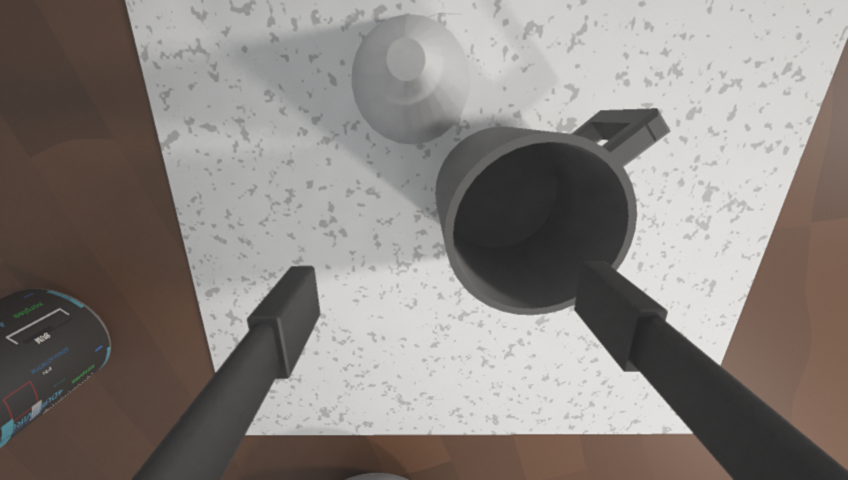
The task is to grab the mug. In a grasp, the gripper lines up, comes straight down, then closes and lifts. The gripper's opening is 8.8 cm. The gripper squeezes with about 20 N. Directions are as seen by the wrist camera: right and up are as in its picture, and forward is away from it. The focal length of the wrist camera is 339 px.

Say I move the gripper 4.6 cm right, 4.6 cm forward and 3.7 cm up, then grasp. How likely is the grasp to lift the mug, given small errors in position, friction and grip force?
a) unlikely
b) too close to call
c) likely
b
